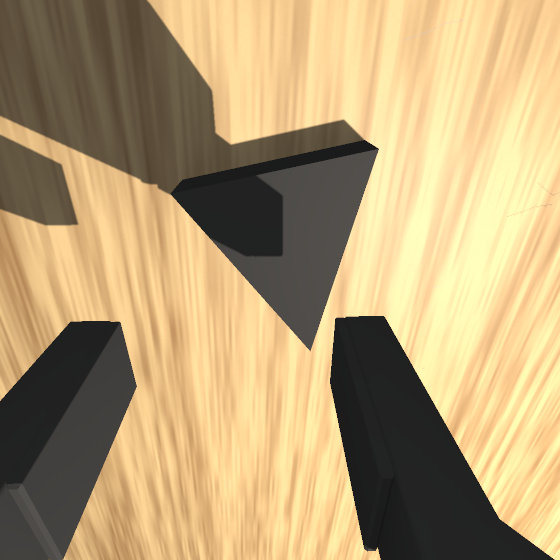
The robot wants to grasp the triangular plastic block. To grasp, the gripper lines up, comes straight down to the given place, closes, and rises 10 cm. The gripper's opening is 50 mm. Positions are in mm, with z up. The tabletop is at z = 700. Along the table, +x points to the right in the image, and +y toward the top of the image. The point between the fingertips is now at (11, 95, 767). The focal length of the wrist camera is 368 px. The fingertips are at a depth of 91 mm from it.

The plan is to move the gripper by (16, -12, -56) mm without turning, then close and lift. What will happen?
It's held firmly, and lifts cleanly.

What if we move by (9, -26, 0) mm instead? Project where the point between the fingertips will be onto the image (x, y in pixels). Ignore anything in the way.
(270, 424)

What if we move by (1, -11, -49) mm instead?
(246, 290)

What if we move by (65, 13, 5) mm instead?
(518, 317)

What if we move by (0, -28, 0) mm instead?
(237, 430)

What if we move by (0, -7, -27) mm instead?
(240, 316)

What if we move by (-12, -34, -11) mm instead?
(202, 416)
